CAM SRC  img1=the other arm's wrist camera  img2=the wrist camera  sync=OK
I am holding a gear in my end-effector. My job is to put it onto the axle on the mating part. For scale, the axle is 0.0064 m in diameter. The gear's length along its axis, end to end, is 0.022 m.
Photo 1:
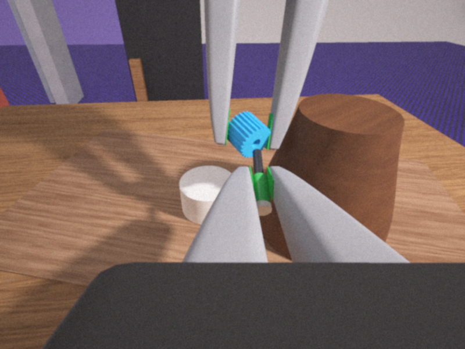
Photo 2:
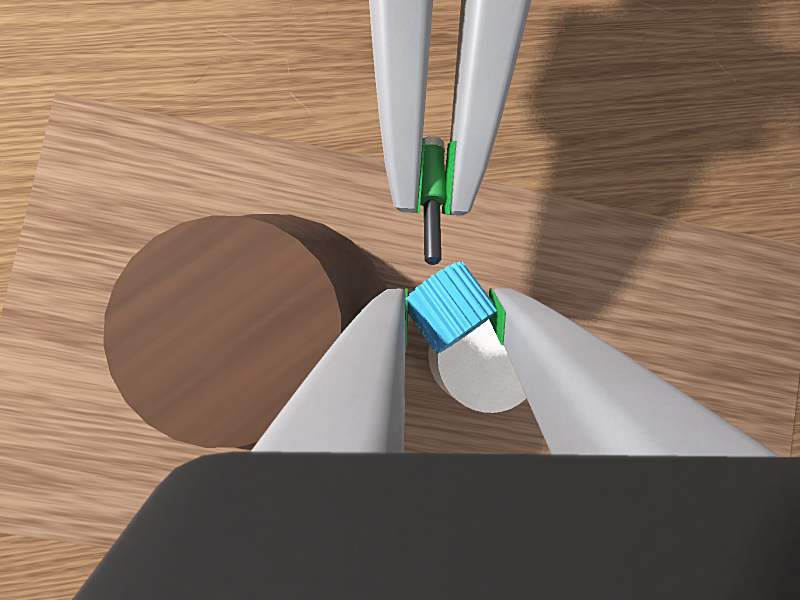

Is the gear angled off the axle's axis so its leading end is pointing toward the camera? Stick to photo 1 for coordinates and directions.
No
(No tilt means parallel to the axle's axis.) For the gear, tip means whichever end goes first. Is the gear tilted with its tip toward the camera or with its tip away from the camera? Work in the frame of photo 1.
It's tilted 8° with its tip away from the camera.
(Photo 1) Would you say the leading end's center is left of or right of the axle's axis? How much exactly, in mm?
0 mm
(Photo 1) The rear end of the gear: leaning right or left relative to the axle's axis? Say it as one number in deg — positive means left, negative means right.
33
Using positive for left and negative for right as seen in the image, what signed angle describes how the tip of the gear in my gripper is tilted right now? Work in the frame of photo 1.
-33°
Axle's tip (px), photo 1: (256, 150)
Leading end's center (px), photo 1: (256, 143)
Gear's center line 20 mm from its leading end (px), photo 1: (240, 127)
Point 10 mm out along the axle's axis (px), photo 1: (255, 141)
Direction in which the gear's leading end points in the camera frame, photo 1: [0.55, 0.66, -0.52]
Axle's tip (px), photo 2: (433, 263)
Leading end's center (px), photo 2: (432, 284)
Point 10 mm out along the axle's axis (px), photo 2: (433, 288)
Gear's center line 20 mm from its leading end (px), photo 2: (465, 328)
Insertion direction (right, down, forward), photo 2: [0.00, -0.97, 0.26]
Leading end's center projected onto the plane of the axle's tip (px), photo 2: (432, 263)
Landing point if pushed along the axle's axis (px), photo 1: (257, 151)
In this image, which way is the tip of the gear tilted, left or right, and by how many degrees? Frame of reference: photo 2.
Left, 34 degrees
